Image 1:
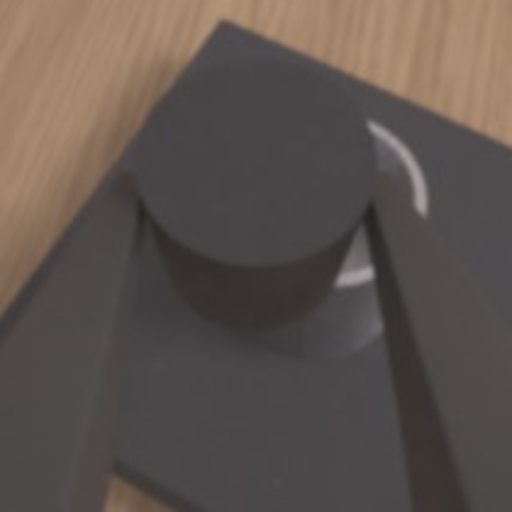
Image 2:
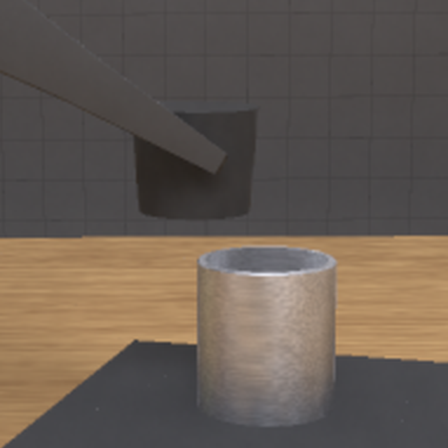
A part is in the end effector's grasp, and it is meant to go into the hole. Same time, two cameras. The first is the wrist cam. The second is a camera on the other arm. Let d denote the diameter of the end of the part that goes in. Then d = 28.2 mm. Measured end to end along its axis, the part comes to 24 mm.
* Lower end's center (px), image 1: (253, 245)
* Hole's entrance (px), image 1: (328, 193)
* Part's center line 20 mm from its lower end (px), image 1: (255, 174)
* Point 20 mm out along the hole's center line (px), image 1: (339, 125)
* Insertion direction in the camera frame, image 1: [0.06, 0.57, 0.82]
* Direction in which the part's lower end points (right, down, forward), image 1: [0.06, 0.58, 0.81]
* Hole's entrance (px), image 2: (266, 259)
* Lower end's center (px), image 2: (194, 210)
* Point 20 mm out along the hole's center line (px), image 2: (267, 173)
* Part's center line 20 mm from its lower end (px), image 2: (194, 125)
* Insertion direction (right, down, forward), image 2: [0.01, 0.98, 0.19]
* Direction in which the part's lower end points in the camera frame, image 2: [0.00, 0.98, 0.18]
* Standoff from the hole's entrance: 10 mm
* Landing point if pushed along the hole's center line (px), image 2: (194, 252)
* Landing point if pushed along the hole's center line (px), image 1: (252, 274)
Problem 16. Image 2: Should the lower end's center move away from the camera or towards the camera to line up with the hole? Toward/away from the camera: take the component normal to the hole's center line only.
Towards
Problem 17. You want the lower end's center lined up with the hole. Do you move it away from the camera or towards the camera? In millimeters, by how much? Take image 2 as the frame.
Towards, 8 mm
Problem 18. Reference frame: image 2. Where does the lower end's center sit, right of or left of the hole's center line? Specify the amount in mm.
Left, 17 mm
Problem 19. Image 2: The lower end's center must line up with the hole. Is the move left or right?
Right
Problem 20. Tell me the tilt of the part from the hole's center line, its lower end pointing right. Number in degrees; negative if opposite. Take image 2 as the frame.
0
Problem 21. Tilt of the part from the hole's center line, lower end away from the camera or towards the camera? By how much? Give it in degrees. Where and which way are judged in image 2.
0°
